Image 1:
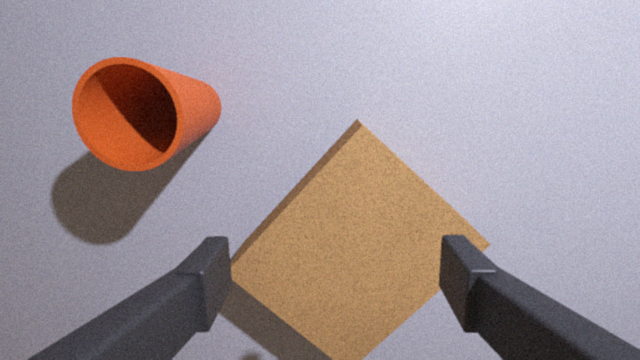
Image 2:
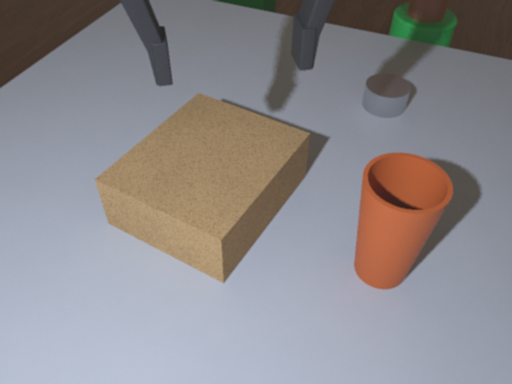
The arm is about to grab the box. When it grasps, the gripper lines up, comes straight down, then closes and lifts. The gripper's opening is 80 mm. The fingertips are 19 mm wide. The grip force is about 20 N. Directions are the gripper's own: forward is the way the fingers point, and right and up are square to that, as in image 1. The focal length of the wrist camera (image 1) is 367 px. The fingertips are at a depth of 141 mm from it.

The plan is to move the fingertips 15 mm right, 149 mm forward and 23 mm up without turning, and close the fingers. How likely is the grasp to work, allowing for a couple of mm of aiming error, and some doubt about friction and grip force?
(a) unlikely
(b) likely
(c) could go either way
a

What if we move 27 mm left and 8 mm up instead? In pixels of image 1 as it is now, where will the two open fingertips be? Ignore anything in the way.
(158, 242) and (367, 240)

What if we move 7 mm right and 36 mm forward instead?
(265, 227) and (432, 225)

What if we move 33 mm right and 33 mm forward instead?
(319, 229) and (491, 228)

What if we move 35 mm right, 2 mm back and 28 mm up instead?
(318, 193) and (545, 190)

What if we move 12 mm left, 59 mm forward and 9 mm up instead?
(237, 195) and (386, 193)

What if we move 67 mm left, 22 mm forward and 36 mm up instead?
(82, 162) and (268, 159)

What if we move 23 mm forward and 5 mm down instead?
(245, 248) and (424, 247)
